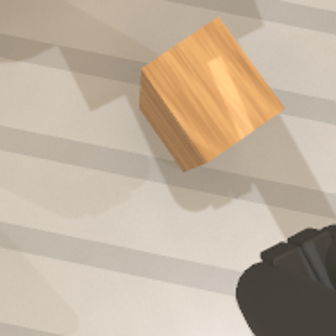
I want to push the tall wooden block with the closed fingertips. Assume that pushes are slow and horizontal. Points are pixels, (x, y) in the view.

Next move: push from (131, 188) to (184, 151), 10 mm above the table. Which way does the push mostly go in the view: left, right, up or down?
right

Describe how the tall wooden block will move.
It slides, and turns counterclockwise by about 45° (seen from above).
